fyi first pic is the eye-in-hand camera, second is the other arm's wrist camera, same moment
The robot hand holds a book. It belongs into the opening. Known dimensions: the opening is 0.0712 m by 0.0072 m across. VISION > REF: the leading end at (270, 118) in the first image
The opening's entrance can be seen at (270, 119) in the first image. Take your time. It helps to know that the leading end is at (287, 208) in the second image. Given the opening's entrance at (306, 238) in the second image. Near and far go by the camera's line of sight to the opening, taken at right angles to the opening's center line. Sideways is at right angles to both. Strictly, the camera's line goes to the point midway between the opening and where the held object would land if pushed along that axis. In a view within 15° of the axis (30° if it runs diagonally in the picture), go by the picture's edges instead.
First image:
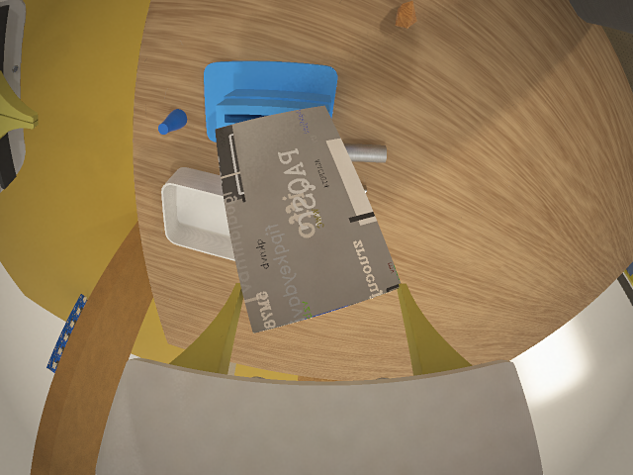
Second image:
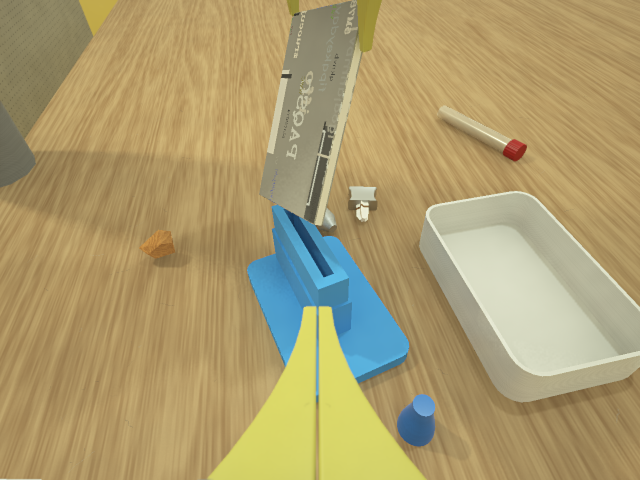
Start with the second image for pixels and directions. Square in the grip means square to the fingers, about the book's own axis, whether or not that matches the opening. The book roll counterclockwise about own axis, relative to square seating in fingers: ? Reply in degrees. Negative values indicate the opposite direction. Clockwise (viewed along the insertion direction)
-5

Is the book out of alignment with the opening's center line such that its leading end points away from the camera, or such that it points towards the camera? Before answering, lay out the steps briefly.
If it were straight, the book would be seen about 49° from end-on
It's seen about 79° from end-on
Its back end leans 79 - 49 = 30° away from the camera, so its leading end points towards the camera
So: Towards

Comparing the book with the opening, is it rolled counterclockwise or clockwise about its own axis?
Counterclockwise

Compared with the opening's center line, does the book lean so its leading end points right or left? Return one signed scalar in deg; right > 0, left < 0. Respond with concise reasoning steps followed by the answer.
Leading end at (287, 208)
50 mm back along its center line: (303, 129)
If it were straight, that would be at (280, 140)
The difference has a component of 25.0 px right
At about 1.72 px/mm, that's 25.0 / 1.72 = 14.5 mm
Its back end leans asin(14.5 / 50) = 17° that way, so its leading end points left
So: -17

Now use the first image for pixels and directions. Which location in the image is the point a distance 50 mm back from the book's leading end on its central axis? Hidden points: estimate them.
(289, 182)

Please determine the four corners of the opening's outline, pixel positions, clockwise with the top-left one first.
(224, 114), (318, 119), (317, 128), (224, 122)

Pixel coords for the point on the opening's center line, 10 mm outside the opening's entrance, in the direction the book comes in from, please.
(267, 123)

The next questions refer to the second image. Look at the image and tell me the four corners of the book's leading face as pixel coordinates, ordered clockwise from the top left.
(259, 194), (266, 195), (321, 225), (313, 224)

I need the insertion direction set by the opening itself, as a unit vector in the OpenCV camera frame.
[0.04, 0.71, 0.71]

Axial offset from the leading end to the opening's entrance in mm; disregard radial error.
27.4 mm

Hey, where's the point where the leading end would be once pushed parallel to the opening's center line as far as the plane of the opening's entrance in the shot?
(290, 238)

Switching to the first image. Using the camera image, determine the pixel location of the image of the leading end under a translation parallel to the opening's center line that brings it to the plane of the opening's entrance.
(277, 108)

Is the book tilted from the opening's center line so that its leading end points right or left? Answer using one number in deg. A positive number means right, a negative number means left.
-32

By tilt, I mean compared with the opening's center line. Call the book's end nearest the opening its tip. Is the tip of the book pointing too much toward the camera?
Yes
